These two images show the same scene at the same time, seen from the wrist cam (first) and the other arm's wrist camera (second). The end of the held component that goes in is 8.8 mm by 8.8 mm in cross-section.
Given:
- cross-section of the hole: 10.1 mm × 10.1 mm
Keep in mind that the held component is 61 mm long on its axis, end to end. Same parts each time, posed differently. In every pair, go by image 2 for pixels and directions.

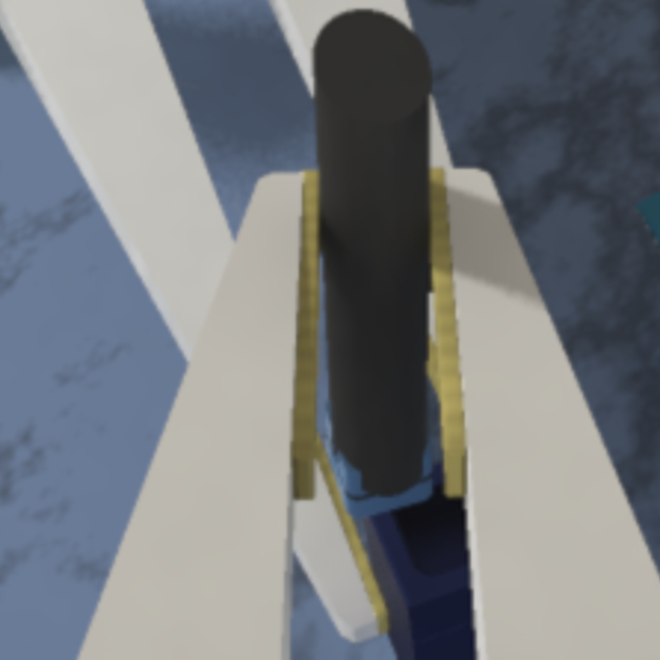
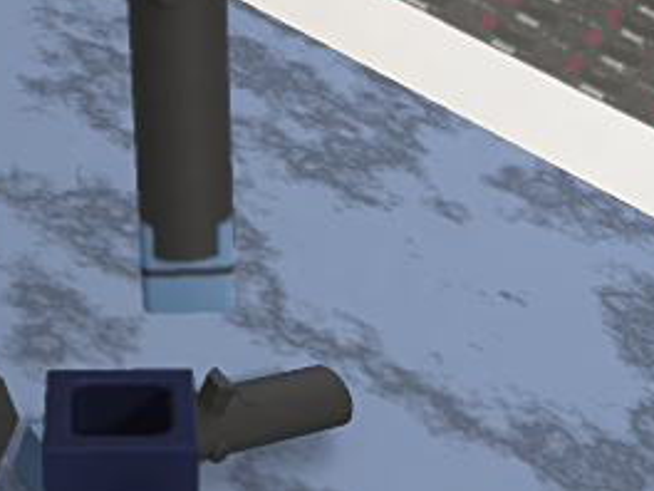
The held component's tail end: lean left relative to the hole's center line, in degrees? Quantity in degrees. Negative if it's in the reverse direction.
3
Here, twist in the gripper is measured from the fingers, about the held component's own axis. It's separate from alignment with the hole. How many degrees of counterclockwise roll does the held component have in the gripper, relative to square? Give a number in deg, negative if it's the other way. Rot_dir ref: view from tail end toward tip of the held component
16
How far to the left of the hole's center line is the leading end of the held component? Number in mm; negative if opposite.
-6.8
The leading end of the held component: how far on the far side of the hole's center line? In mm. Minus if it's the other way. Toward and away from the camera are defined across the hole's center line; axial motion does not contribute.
0.4
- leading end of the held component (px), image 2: (189,297)

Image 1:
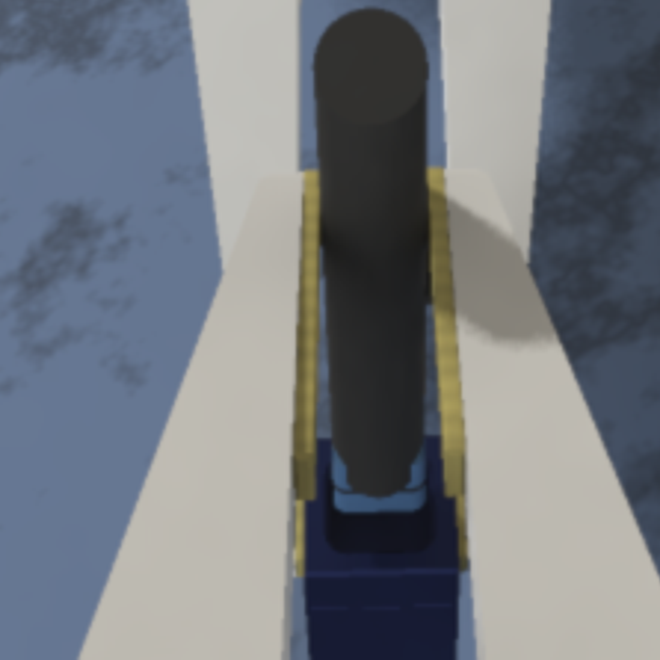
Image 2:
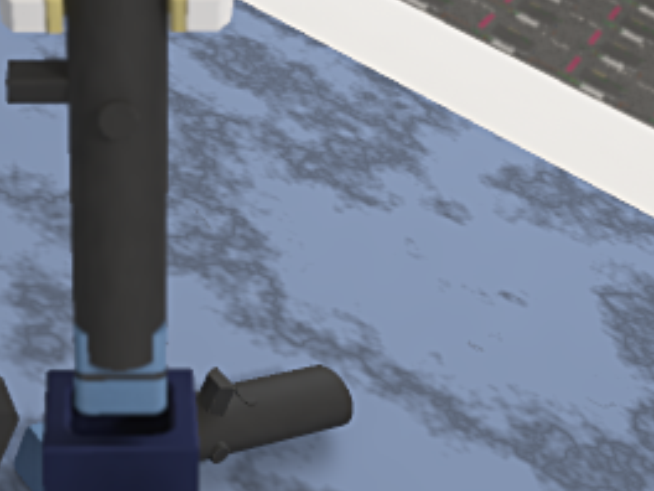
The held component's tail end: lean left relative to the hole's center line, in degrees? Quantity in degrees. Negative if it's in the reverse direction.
0
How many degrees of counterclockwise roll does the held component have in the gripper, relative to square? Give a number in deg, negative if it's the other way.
0
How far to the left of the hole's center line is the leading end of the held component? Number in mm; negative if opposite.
-0.1
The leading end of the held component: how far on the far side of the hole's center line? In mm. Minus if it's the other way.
-1.6
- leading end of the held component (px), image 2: (120,390)

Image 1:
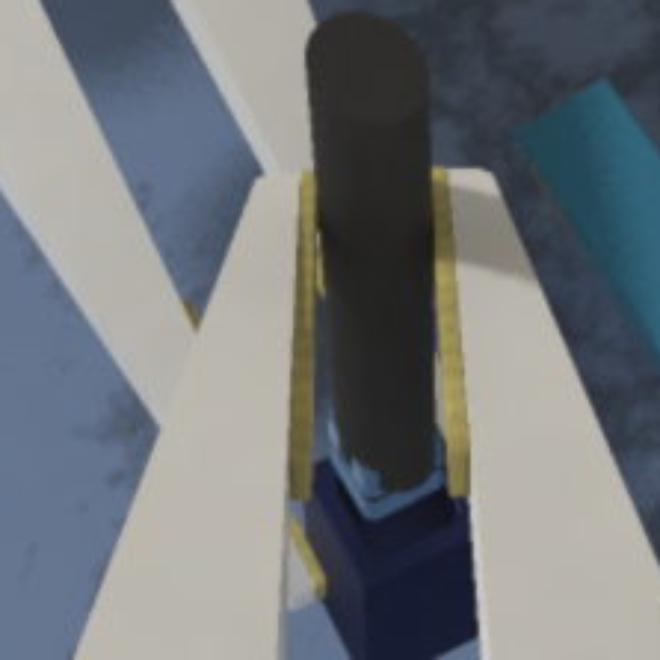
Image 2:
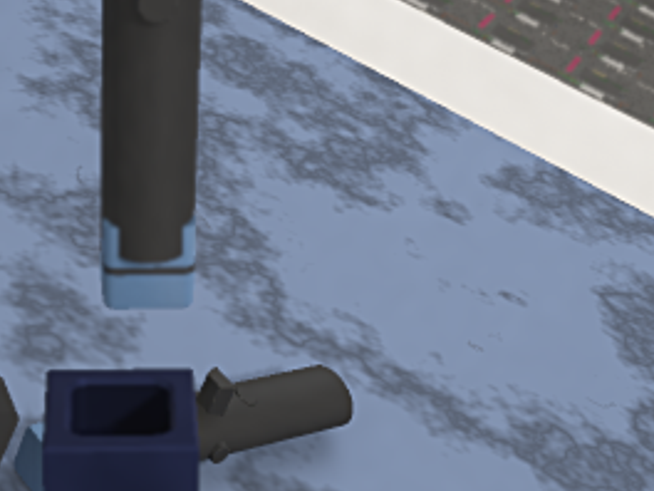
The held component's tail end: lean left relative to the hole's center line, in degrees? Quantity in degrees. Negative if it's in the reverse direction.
-1
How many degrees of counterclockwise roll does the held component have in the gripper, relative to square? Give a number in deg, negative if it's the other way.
28
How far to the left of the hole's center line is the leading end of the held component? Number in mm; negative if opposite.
-2.6
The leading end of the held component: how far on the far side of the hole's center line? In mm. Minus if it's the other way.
3.1
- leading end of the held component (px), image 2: (145,288)

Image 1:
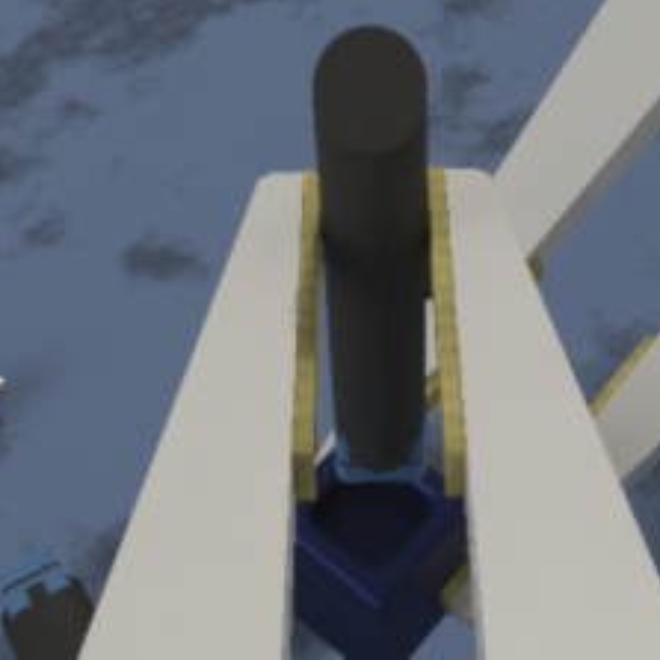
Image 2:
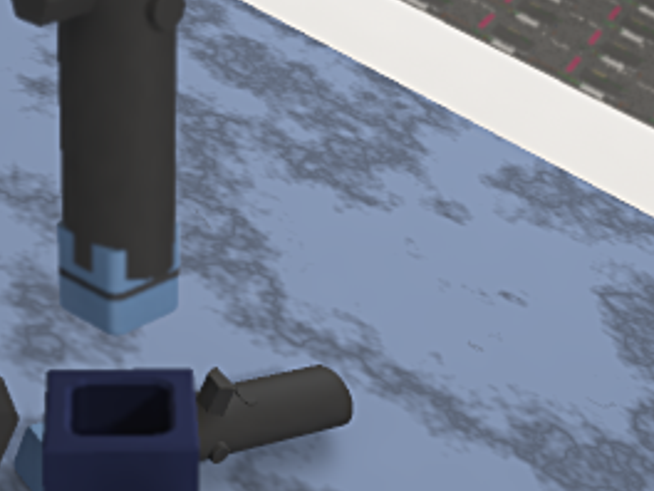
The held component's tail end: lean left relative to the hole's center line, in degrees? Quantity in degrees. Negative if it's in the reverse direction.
0
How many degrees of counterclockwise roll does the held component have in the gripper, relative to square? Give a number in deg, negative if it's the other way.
0
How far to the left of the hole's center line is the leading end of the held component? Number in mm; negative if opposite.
0.0
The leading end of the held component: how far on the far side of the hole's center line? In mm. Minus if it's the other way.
-1.8
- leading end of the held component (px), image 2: (119,307)

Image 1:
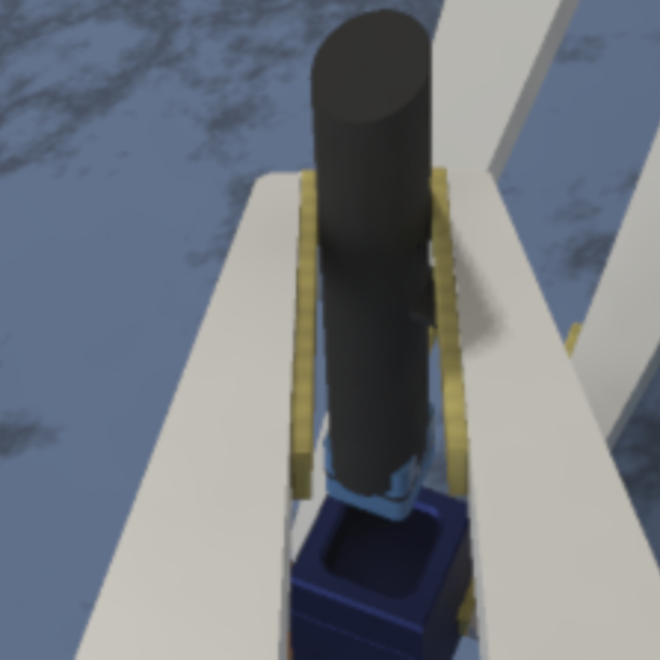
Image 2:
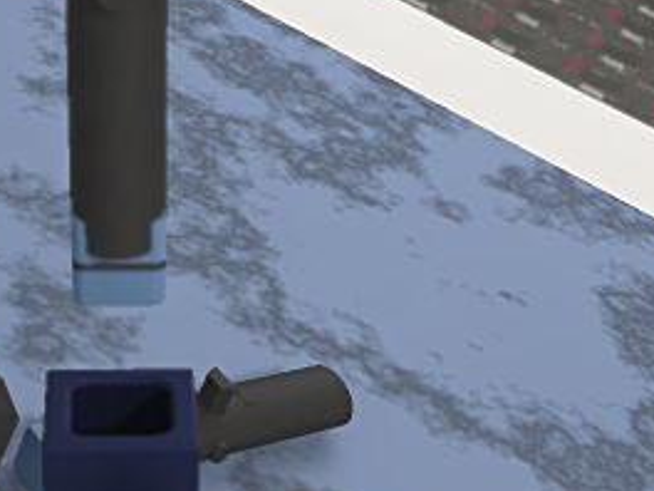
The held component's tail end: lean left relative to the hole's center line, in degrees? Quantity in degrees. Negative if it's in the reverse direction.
0
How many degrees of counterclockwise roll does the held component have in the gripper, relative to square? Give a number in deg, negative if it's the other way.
-24
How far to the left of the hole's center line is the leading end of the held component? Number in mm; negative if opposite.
0.0
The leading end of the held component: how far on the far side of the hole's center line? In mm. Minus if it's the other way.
0.2
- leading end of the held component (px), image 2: (119,285)
